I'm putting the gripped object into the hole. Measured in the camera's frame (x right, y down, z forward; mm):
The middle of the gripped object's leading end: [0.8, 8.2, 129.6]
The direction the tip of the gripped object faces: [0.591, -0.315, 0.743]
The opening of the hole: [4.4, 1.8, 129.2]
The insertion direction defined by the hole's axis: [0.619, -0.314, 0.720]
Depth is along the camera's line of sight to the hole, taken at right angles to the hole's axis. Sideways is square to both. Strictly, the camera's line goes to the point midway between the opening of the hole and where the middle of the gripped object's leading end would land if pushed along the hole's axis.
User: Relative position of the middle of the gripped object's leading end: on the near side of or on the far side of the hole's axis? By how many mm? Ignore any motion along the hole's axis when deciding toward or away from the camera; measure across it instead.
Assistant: 5.0 mm to the far side
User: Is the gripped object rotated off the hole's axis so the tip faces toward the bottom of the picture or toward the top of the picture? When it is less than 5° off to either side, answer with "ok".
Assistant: ok
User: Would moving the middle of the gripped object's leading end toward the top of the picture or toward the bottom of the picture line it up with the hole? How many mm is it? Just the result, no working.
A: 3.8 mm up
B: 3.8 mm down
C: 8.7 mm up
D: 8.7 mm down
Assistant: A
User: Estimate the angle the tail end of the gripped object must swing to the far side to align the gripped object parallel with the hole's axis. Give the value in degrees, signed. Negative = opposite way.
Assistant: 2
